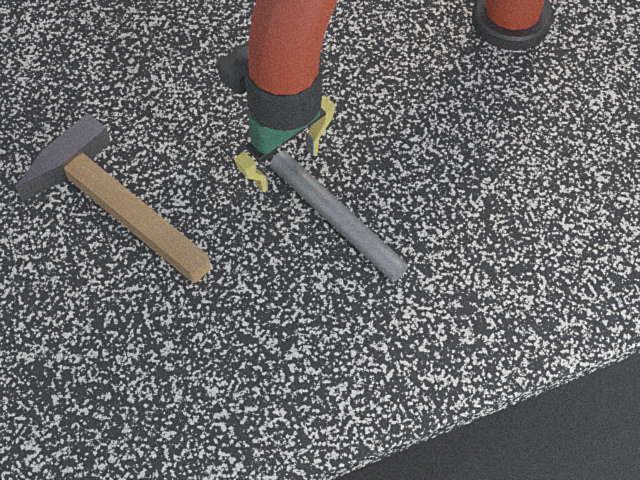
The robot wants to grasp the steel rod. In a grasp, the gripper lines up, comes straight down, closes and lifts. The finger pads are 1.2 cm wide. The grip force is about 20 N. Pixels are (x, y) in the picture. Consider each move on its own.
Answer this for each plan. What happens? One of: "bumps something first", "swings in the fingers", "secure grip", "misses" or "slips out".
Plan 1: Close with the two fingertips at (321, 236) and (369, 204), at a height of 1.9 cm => slips out
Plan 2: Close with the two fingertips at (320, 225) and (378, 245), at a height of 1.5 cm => bumps something first
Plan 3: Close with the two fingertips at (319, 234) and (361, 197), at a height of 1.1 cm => secure grip
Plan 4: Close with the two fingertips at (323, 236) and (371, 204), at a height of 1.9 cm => slips out
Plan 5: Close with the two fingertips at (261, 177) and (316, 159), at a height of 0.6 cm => swings in the fingers
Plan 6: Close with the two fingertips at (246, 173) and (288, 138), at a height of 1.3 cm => misses
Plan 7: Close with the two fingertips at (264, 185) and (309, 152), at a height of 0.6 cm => swings in the fingers
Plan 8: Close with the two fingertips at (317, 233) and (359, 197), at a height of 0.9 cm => secure grip
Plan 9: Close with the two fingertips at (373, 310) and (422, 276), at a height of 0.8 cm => misses
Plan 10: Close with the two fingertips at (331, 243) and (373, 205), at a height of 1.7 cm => slips out
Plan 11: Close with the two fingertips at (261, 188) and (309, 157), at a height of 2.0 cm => slips out
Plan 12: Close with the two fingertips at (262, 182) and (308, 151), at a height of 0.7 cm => swings in the fingers
